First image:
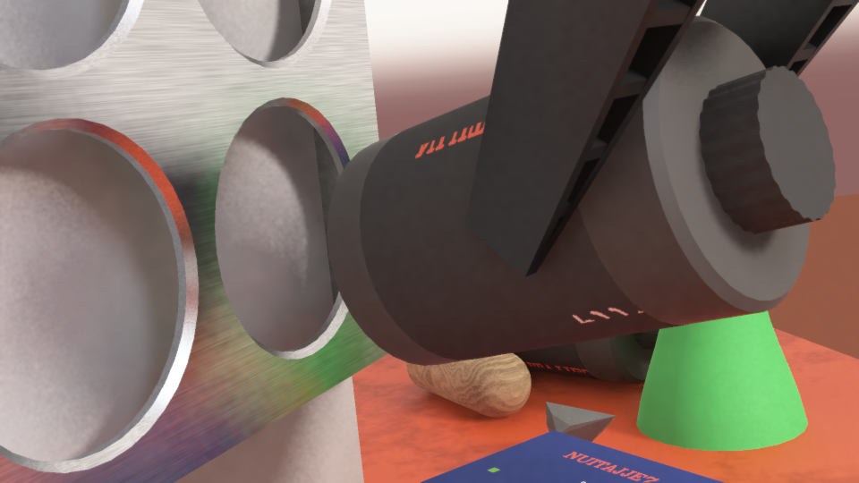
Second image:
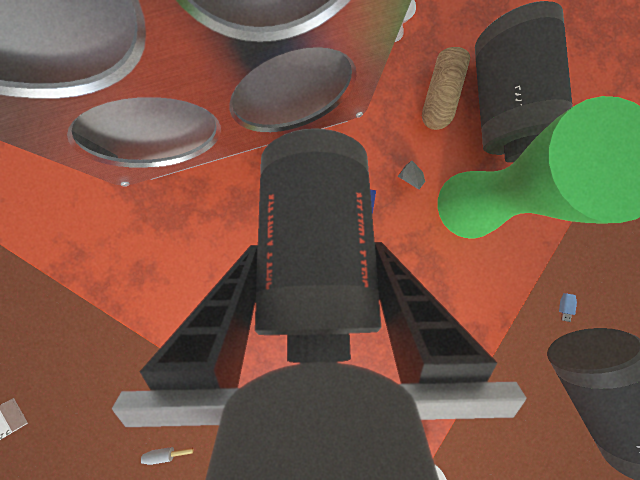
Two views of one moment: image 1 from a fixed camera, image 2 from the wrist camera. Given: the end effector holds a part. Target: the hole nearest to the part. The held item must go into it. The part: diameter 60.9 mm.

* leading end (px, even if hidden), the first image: [413, 251]
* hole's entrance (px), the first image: [297, 228]
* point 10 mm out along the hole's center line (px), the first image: [328, 227]
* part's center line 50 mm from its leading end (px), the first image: [561, 209]
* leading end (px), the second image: [314, 161]
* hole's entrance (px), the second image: [294, 98]
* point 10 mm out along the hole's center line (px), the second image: [299, 115]
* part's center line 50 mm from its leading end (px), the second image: [316, 243]
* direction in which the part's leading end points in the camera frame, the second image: [-0.02, -0.96, 0.28]
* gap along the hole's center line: 35.1 mm
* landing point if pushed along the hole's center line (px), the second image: [296, 104]
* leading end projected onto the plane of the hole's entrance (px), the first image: [301, 253]

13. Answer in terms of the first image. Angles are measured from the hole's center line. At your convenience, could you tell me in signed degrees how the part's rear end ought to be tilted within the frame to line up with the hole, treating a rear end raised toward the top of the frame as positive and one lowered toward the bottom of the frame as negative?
-11°

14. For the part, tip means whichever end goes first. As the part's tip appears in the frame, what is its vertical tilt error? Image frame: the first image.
Tip tilted down

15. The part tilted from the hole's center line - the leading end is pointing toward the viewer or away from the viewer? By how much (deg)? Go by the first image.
away, 19 degrees

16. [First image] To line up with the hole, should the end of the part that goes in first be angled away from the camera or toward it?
toward

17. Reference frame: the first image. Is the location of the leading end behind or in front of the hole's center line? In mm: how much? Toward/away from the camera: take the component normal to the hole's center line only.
behind, 1.9 mm

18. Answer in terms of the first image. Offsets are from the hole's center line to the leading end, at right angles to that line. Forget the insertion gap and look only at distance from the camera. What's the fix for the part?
Move it toward the camera.
